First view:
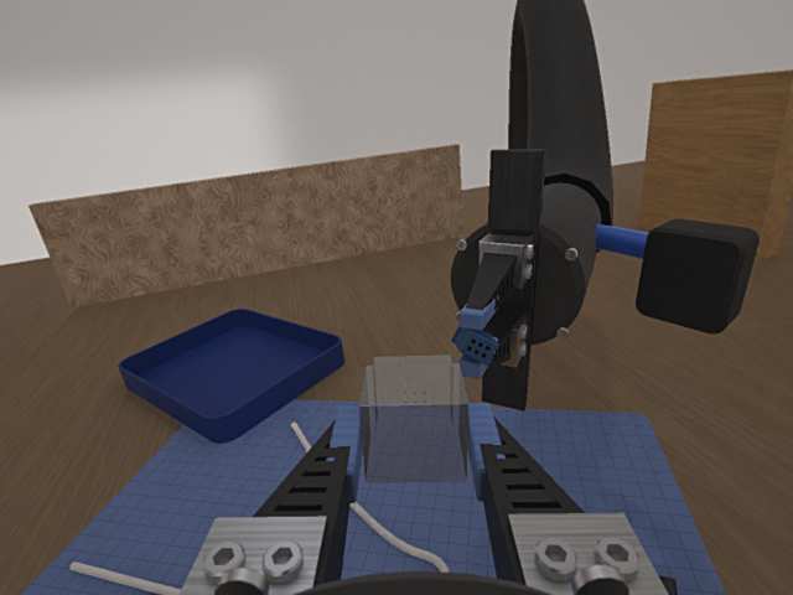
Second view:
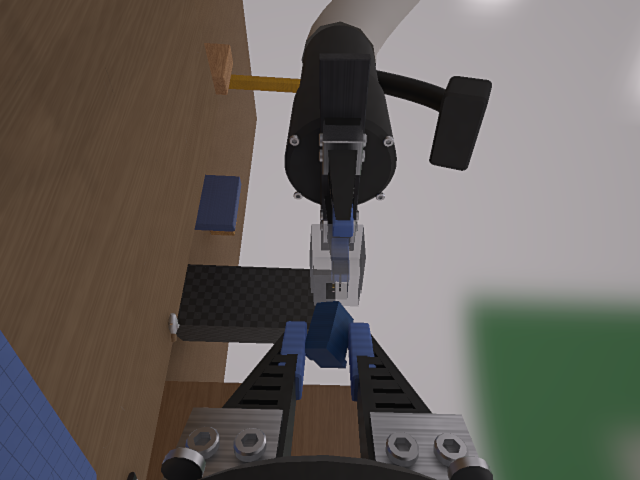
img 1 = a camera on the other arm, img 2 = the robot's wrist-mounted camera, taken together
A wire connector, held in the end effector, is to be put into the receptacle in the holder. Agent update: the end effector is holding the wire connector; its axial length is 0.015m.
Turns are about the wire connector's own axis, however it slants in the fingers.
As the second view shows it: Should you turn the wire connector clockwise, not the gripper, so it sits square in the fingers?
Yes

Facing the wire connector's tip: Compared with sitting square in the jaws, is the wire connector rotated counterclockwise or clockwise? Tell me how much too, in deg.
29° clockwise

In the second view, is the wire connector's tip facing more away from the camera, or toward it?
Away

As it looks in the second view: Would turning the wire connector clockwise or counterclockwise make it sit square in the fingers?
Clockwise

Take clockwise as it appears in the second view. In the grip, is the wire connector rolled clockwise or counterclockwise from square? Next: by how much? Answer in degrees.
29° counterclockwise
